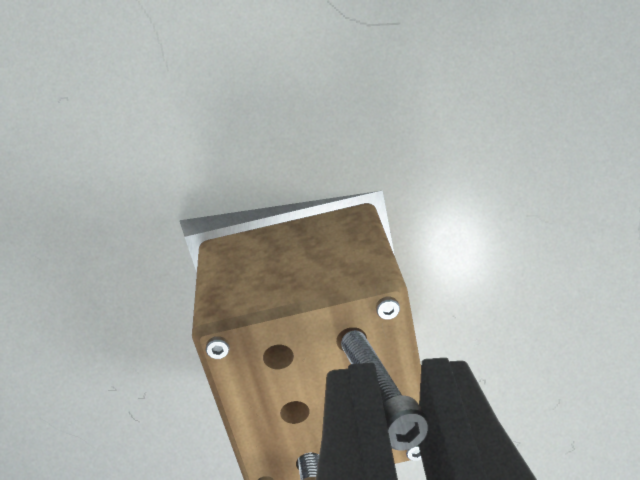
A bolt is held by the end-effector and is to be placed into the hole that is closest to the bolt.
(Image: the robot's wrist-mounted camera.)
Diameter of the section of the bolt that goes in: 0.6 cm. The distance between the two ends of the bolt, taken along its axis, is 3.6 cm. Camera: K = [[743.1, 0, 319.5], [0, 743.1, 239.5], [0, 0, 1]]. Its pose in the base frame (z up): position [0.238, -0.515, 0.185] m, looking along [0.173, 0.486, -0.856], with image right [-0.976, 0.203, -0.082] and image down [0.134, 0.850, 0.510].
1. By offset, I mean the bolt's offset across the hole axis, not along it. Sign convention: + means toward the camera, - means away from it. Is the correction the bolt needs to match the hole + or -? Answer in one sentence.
The correction is -.
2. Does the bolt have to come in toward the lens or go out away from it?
out
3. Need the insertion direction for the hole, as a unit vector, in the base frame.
[0.19, 0.00, -0.98]
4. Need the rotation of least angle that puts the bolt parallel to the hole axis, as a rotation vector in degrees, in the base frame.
[-4, 10, -1]
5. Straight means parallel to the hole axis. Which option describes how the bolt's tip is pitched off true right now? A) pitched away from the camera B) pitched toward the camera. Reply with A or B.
A
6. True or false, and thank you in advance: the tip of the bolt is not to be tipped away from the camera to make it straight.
True
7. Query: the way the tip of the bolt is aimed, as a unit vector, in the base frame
[0.35, 0.08, -0.93]
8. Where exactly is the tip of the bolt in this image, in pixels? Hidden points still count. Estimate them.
(352, 341)
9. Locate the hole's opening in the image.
(351, 340)
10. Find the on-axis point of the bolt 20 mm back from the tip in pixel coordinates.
(380, 387)
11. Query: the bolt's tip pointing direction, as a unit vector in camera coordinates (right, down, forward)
[-0.25, -0.36, 0.90]
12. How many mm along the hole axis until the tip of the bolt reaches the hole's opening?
2.7 mm
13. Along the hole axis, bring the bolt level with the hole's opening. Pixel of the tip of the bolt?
(351, 334)
